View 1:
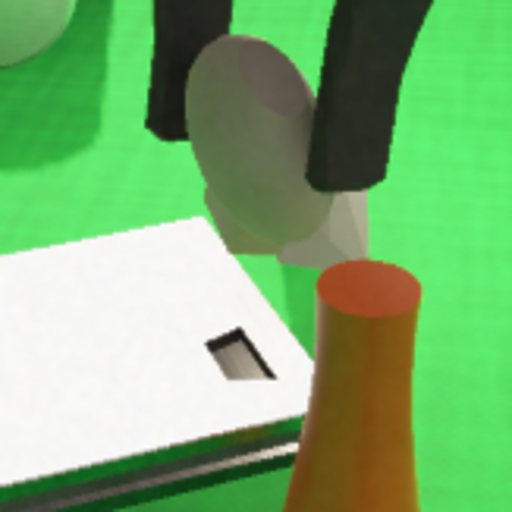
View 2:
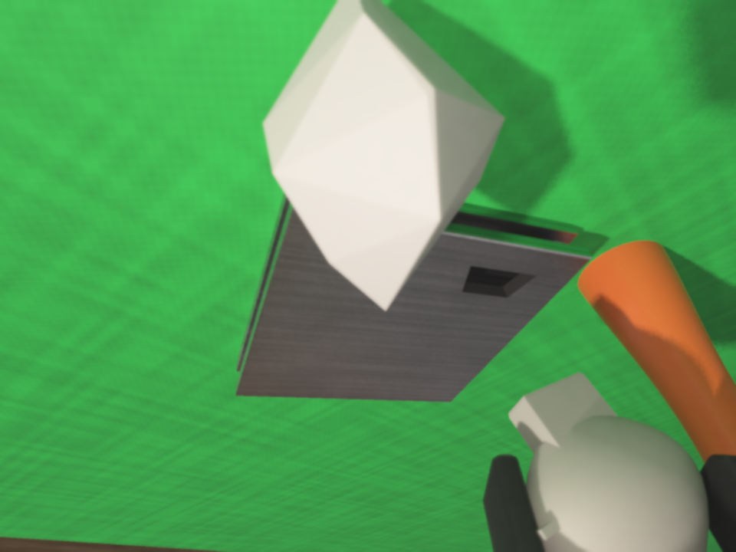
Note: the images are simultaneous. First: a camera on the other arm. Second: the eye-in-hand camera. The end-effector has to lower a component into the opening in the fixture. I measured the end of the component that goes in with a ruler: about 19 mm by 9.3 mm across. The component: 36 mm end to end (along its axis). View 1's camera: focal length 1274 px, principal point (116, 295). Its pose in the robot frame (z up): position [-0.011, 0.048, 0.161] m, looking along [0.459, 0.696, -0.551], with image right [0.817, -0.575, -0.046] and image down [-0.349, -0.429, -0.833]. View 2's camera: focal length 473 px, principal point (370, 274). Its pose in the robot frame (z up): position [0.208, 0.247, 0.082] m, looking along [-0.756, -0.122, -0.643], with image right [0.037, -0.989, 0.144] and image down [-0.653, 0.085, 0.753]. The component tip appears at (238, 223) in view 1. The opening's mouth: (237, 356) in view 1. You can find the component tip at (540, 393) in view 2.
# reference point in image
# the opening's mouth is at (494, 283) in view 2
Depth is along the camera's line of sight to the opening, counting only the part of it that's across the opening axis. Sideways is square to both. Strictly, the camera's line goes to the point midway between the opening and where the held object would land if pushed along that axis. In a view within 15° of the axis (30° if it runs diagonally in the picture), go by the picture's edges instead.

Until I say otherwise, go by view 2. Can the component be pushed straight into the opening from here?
Not yet. Swing the component's back end 15 deg left and 13 deg to the near side, pivoting on its tip. Then guide it straight in.
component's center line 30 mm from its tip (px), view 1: (266, 102)
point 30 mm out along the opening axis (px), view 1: (238, 223)
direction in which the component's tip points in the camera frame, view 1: [-0.08, 0.62, 0.78]
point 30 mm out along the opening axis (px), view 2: (539, 393)
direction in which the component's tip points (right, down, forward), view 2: [-0.46, -0.74, 0.50]
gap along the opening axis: 30.1 mm
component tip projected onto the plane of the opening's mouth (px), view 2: (495, 283)
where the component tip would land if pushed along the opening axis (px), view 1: (237, 356)
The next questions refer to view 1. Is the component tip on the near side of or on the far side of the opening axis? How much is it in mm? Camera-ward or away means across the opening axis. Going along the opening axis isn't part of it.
near side, 0.1 mm
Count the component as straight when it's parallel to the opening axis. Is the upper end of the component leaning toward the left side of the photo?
No
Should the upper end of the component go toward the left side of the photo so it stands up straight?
Yes
